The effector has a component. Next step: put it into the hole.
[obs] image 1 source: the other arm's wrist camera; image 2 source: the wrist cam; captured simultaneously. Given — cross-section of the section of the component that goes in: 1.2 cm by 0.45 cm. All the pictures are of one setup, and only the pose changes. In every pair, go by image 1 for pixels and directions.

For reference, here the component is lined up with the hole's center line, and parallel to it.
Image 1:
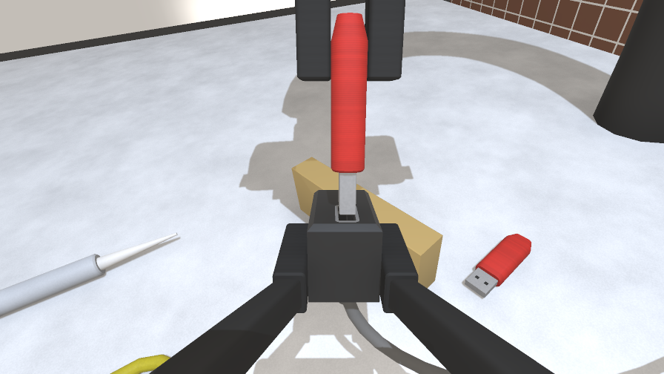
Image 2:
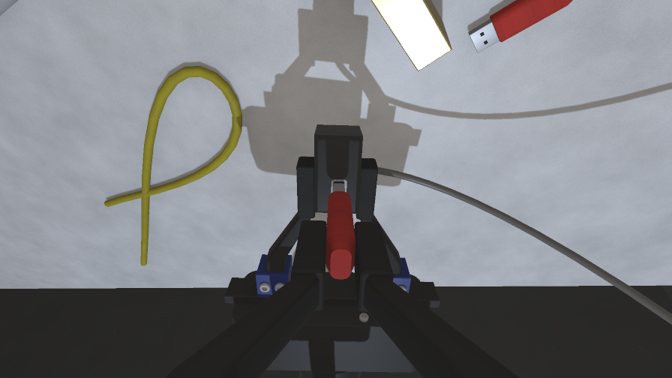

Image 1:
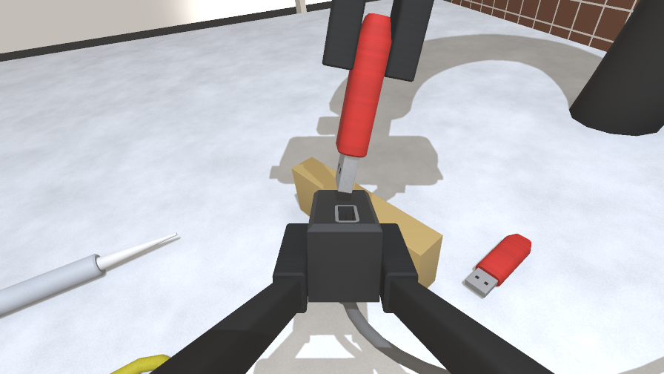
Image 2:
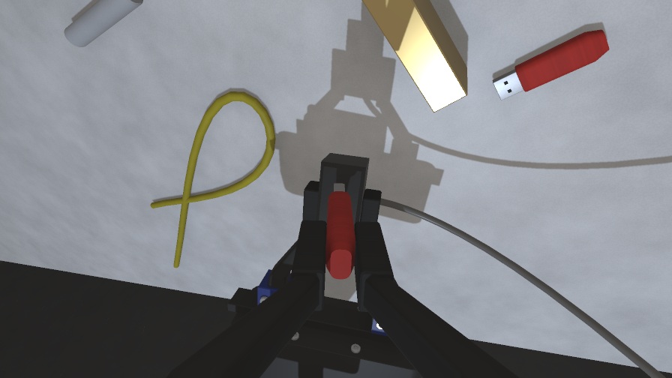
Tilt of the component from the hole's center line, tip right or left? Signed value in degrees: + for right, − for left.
-10
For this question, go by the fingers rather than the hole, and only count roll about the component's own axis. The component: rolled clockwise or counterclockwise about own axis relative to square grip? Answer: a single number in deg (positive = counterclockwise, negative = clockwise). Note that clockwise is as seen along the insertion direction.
0
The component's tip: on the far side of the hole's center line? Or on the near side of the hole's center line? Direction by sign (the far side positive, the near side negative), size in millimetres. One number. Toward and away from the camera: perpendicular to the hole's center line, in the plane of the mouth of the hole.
13
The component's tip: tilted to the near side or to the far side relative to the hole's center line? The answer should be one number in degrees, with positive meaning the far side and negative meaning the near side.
4
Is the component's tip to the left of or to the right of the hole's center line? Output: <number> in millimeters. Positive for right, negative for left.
-1
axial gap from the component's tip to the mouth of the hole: 5 mm
